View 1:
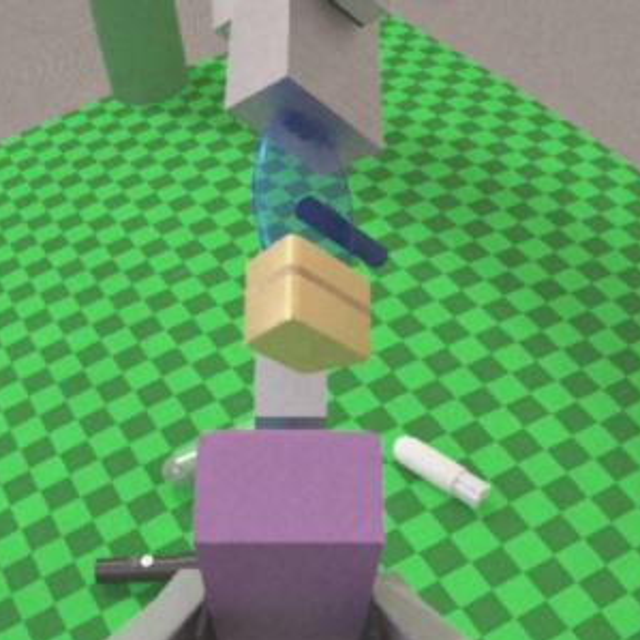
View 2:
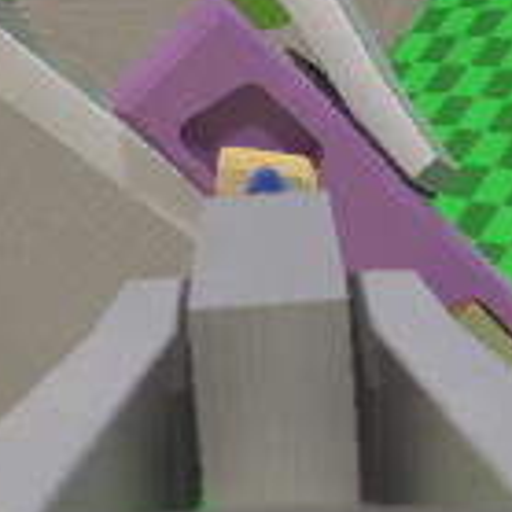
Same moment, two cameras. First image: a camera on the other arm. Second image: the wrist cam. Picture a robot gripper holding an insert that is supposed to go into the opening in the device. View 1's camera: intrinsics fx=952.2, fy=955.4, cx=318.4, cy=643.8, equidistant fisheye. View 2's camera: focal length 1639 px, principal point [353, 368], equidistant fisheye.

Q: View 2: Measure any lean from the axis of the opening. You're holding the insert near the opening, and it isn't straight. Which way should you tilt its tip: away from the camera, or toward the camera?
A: toward
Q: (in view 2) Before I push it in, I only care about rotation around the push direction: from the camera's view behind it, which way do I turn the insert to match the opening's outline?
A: Counterclockwise
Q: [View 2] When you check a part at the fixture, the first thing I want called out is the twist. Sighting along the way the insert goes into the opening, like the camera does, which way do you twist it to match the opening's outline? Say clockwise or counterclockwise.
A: counterclockwise
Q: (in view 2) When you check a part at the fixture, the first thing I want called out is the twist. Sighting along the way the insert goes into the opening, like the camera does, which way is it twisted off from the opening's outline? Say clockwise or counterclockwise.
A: clockwise
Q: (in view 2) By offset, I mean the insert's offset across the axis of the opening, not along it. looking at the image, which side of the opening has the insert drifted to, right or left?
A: left
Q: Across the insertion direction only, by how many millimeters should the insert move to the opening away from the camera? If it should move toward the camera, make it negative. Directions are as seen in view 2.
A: -1.8 mm
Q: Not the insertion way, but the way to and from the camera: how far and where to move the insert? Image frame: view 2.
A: 1.8 mm closer to the camera
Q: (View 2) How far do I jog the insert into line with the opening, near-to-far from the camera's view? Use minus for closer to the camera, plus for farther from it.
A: -1.8 mm
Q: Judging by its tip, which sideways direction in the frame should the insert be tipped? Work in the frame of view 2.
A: Left
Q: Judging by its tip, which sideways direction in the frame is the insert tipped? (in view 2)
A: Right
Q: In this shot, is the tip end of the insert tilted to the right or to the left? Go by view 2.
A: It's tilted to the right.
